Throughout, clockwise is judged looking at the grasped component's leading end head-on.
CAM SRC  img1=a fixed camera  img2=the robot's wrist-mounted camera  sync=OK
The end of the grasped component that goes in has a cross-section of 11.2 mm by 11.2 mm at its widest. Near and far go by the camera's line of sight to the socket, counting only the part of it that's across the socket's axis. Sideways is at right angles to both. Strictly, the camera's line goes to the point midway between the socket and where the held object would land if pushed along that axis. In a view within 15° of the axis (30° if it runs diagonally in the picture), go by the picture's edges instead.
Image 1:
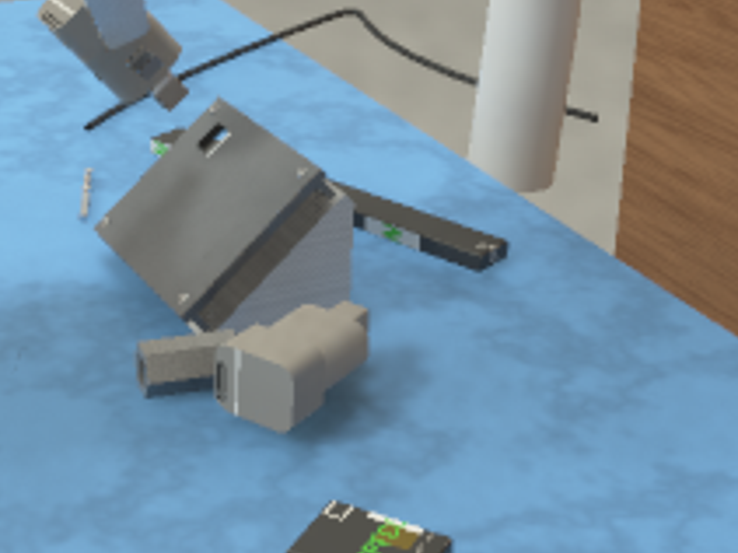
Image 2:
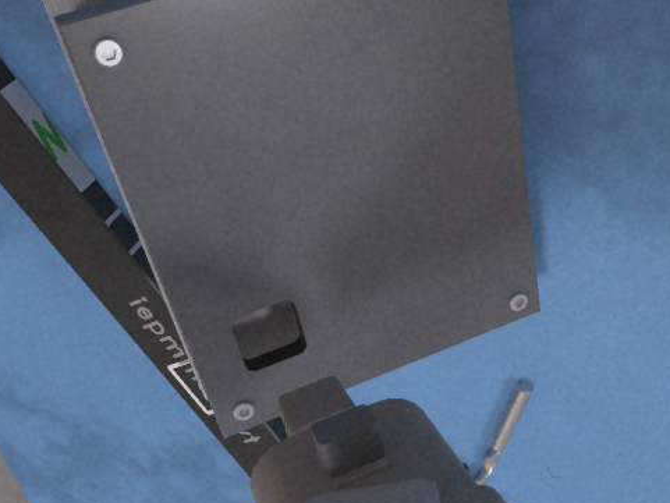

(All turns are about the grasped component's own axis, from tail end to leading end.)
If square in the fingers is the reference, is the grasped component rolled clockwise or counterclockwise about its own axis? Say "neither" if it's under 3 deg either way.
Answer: neither

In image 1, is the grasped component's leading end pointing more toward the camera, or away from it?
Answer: Away
